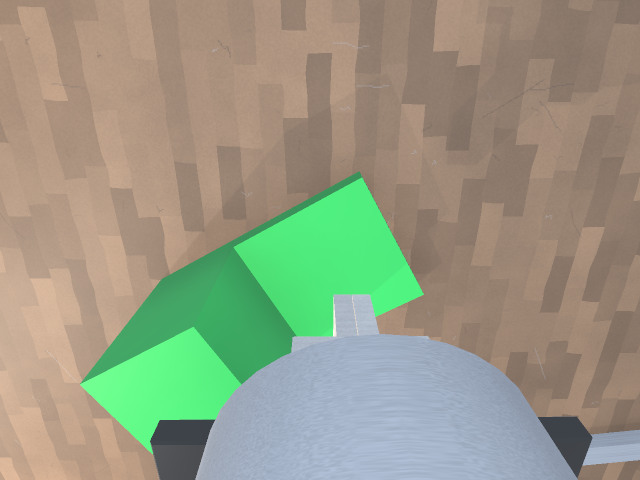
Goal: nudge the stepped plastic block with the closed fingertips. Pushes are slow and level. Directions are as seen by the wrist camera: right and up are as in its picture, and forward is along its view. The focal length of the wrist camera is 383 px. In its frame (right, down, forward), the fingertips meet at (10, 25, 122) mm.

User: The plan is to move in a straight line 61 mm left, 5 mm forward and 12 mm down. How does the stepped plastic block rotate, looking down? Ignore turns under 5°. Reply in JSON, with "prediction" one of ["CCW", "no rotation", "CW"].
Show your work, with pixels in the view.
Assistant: The push goes from (350, 318) to (164, 353).
In the view, it goes mostly left.
The center of mass is at (242, 335). Projected to the push's height, it's at (231, 375).
The push's line passes above the center of mass.
Pushing left, above the center of mass, turns it counterclockwise.
Answer: {"prediction": "CCW"}
